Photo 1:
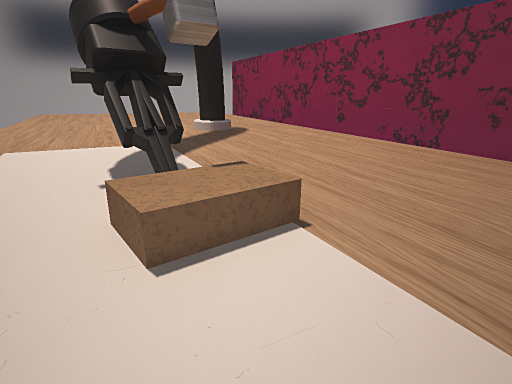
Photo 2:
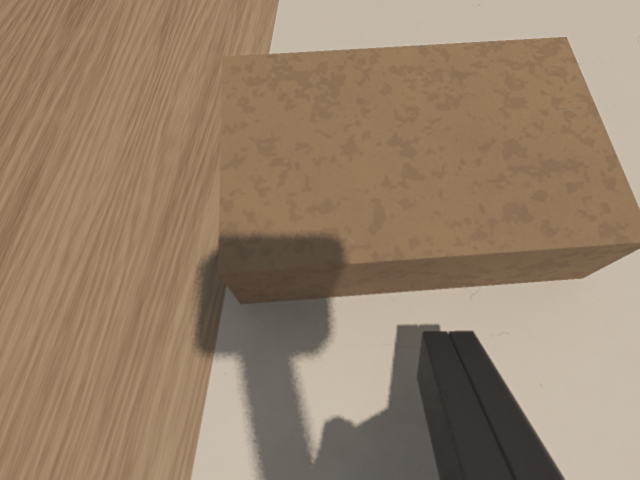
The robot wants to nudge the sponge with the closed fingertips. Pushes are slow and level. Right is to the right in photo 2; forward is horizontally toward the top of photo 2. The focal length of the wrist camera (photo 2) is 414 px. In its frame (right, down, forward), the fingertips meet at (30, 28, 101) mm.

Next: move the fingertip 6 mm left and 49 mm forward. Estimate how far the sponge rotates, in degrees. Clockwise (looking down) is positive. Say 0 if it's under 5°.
0

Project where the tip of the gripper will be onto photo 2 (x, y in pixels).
(403, 182)
